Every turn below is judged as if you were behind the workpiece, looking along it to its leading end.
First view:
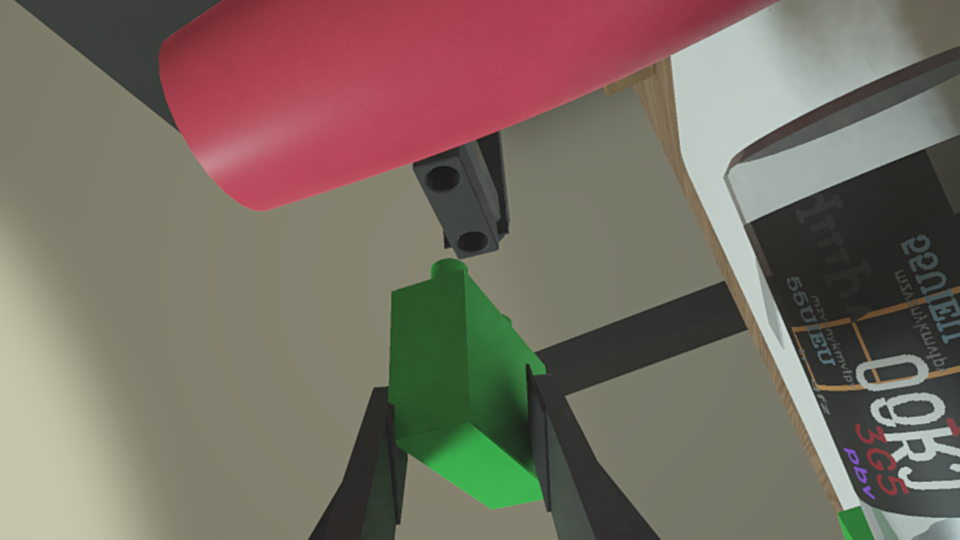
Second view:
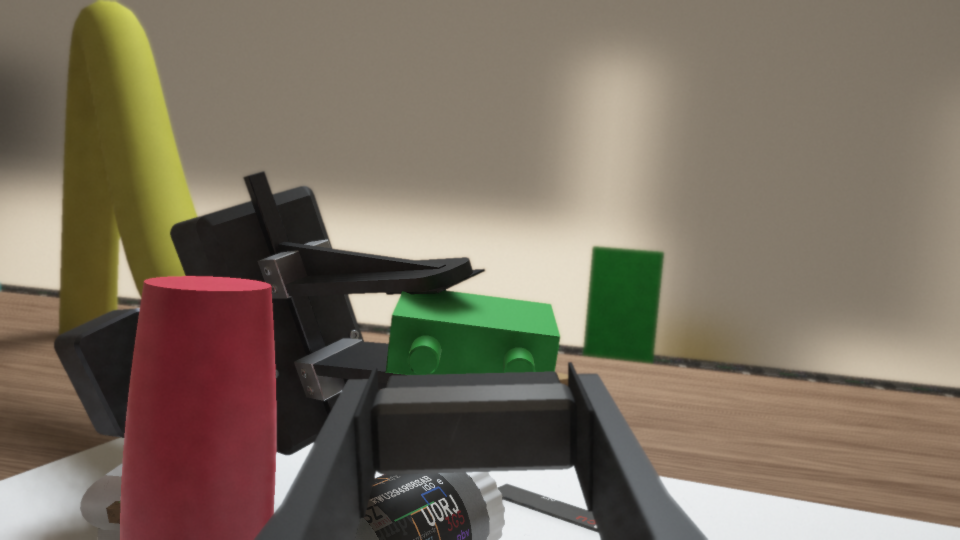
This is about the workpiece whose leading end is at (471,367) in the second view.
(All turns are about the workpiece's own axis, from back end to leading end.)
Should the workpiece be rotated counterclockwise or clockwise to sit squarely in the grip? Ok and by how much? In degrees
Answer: Clockwise, 23.7°
